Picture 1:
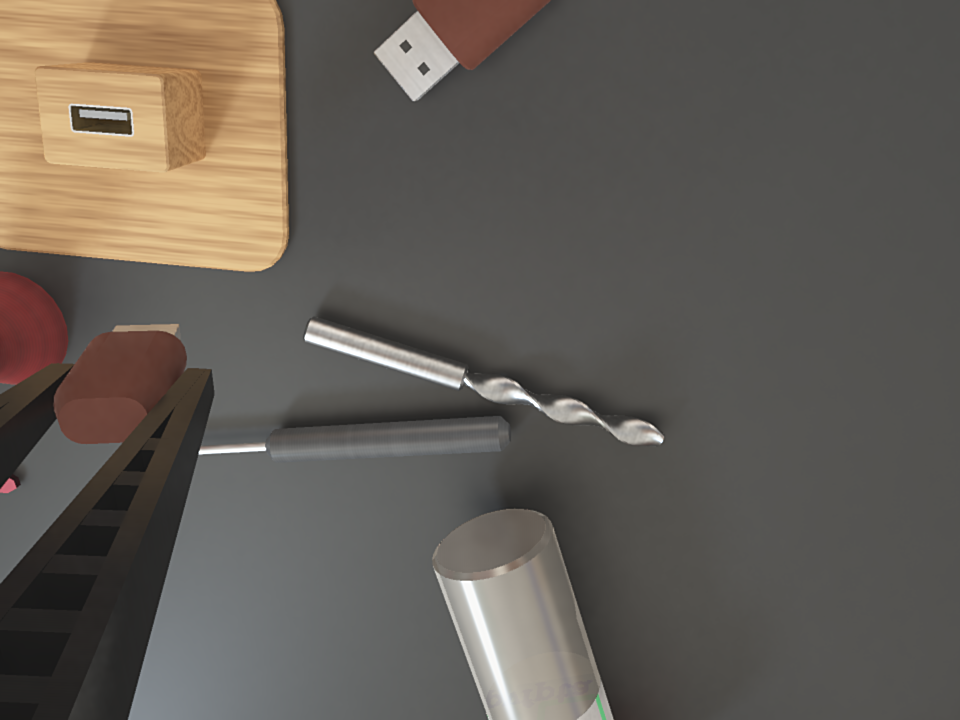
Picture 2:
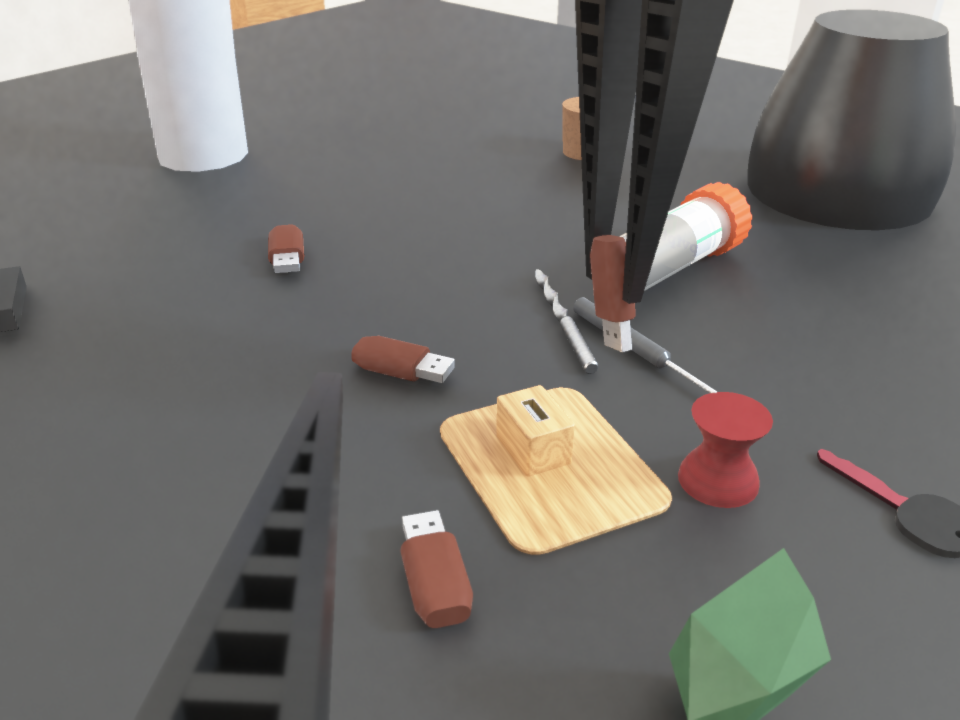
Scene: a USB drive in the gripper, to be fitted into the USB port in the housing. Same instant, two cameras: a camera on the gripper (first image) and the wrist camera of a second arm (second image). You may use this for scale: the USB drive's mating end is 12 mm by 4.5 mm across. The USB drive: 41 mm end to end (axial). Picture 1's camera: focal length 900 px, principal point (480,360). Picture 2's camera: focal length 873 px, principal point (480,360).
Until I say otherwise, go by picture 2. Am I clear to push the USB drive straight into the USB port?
Not yet. Tilt the USB drive's rear end 10° right and 15° to the near side, pivoting on its leading end. Shift the USB drive 27.7 mm left and 30.3 mm to the near side. Then push it straight in.
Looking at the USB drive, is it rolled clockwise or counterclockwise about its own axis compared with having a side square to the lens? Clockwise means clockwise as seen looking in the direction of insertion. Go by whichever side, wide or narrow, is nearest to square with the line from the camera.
Counterclockwise
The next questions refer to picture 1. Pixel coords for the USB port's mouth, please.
(101,120)
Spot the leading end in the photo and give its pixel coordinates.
(148,335)
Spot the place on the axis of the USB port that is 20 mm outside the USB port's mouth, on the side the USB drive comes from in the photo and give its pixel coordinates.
(39,132)
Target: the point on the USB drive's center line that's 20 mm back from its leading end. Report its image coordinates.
(129,372)
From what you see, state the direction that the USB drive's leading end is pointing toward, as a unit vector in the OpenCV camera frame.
[-0.17, -0.35, 0.92]
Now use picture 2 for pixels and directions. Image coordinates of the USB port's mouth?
(535,410)
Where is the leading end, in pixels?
(618,347)
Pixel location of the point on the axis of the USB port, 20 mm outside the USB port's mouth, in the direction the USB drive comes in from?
(537,362)
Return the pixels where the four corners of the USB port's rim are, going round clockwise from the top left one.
(521,402), (533,398), (549,418), (537,421)
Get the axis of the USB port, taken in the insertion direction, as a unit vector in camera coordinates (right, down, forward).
[0.00, 0.83, 0.56]
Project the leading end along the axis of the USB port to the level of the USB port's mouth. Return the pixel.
(615,367)
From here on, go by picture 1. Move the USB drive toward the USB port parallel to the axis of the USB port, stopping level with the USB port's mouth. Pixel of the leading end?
(169,321)
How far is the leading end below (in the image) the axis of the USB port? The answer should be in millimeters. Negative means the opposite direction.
40.4
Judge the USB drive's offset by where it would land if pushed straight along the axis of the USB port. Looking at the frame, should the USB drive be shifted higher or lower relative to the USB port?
Higher
